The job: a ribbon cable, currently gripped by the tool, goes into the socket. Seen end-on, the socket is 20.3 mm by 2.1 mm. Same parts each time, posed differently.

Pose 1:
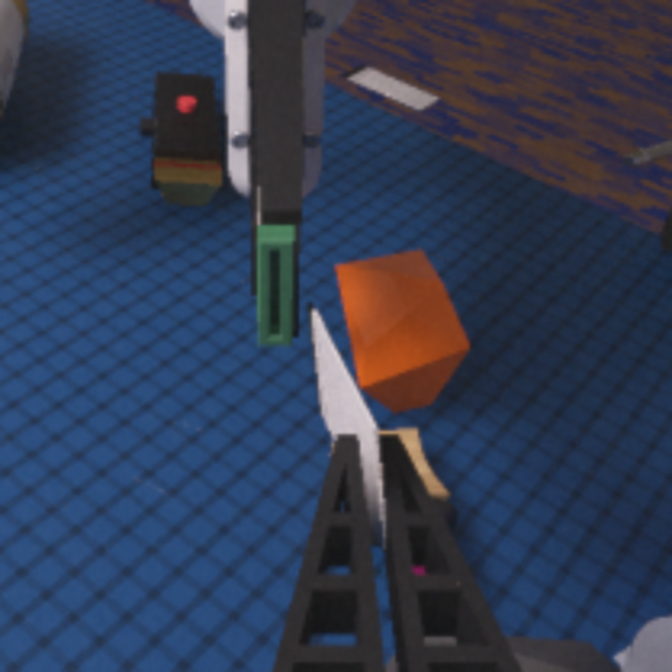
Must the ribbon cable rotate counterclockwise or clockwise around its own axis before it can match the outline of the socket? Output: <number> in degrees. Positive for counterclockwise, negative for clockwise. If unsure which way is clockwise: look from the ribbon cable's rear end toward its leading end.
-5
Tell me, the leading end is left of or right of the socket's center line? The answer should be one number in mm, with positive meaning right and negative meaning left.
6.4
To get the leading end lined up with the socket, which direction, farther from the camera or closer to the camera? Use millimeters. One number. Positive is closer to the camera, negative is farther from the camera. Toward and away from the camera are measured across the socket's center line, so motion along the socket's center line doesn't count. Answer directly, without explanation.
1.4
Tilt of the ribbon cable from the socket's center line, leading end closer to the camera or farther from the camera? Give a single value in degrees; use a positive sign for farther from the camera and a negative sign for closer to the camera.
18
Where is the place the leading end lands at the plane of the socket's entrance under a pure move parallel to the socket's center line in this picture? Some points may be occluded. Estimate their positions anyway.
(310, 299)

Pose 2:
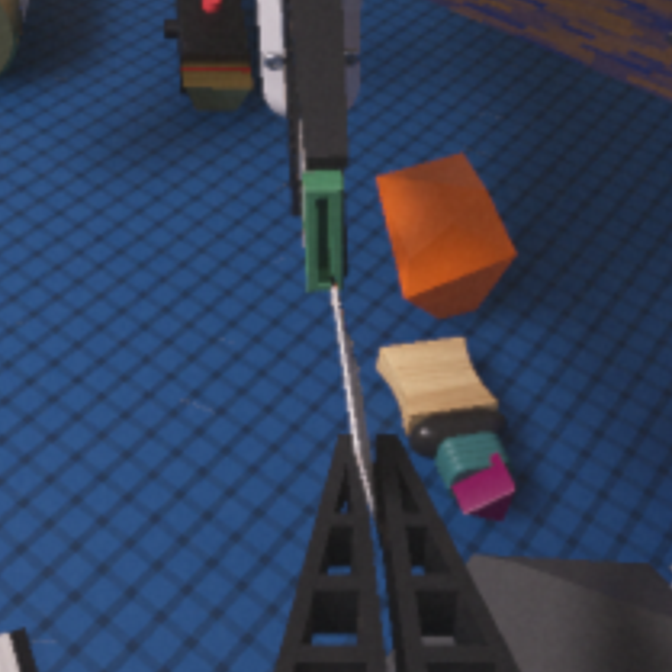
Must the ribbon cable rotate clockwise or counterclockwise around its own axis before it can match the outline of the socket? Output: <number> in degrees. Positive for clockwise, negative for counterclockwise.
11
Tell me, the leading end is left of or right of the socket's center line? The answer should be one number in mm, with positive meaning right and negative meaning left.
2.2
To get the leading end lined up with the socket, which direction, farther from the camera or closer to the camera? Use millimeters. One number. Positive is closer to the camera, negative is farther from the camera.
7.1
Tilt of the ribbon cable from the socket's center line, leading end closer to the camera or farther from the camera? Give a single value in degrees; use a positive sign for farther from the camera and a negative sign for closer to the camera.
16
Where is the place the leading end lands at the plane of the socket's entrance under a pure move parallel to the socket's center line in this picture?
(339, 270)

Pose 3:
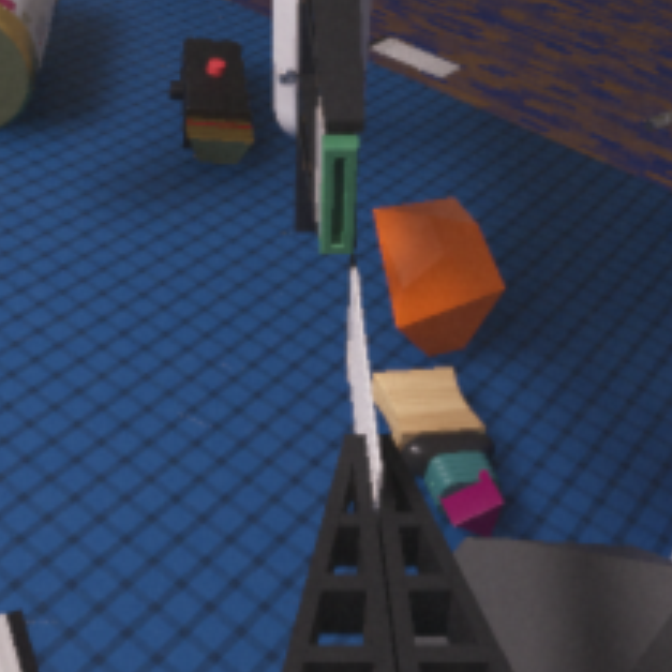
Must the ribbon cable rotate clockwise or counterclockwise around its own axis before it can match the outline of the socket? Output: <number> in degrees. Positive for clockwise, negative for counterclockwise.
0
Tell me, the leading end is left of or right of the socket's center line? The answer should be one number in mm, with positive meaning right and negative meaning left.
0.0
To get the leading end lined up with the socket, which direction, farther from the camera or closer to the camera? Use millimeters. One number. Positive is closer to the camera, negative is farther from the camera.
0.0
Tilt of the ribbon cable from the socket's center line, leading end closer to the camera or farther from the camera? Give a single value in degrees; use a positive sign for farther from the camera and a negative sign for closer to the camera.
0
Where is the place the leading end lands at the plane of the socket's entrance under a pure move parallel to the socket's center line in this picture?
(339, 203)

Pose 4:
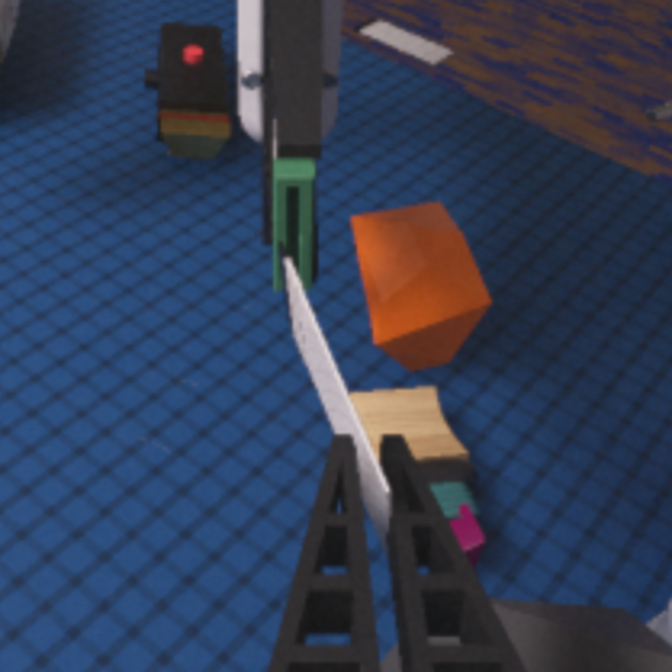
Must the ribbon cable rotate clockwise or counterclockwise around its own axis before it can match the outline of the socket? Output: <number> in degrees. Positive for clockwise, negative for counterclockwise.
7
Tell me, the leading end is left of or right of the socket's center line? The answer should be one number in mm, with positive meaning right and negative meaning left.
-1.7
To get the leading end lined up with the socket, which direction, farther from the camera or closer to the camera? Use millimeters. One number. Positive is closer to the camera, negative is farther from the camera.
2.9
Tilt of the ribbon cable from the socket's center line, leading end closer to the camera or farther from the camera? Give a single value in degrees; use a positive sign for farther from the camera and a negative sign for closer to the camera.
-8
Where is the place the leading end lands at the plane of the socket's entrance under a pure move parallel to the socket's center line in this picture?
(283, 250)

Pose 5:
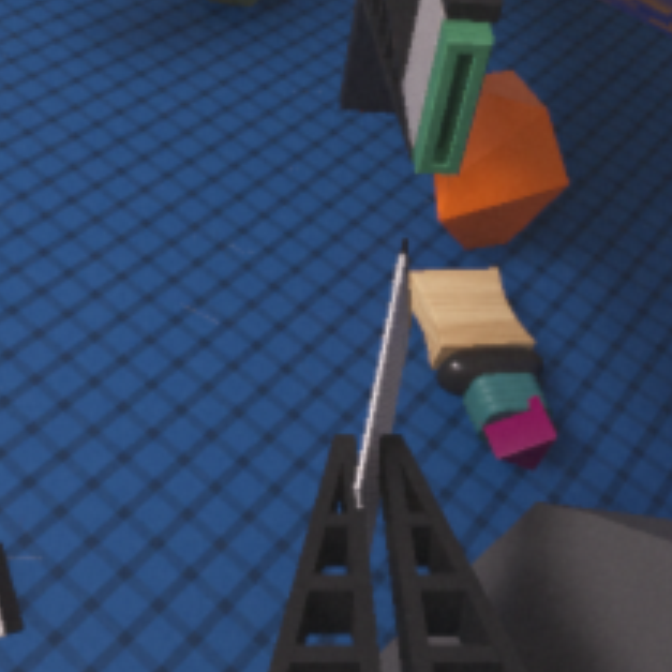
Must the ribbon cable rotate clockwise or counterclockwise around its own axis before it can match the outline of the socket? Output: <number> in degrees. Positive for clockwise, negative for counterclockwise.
12
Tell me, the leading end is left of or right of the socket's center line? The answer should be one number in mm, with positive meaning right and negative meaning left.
-10.7
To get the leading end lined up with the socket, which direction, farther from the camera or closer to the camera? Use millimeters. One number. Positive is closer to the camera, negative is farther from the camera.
32.7
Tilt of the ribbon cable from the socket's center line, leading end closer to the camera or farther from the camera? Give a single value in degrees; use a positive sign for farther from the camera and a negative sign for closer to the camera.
3
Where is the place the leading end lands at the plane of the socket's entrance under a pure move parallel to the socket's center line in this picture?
(406, 273)
